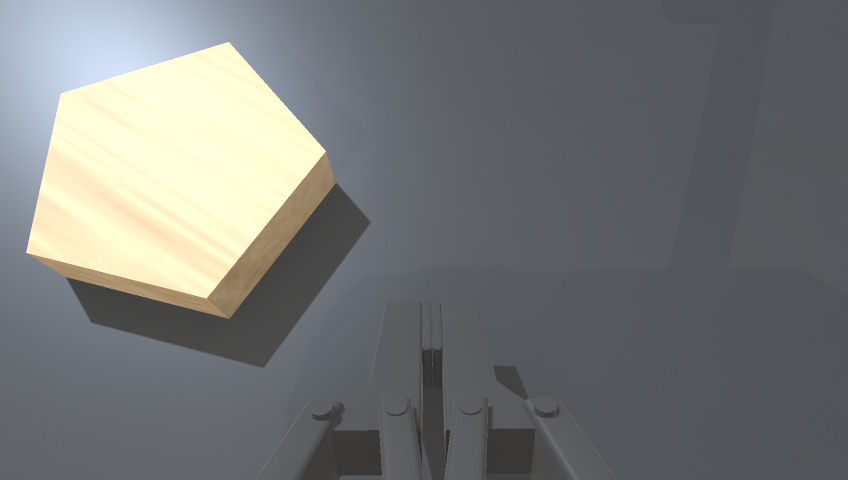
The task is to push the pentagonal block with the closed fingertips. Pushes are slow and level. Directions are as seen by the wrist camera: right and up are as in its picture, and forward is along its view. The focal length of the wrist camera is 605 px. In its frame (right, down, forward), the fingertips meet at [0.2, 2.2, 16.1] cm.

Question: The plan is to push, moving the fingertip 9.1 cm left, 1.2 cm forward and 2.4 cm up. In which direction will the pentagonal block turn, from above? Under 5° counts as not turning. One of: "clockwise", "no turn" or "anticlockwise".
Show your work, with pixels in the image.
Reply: The push goes from [431, 321] to [111, 230].
In the image, it goes mostly left.
The center of mass is at [183, 176]. Projected to the push's height, it's at [179, 172].
The push's line passes below the center of mass.
Pushing left, below the center of mass, turns it clockwise.
Answer: clockwise
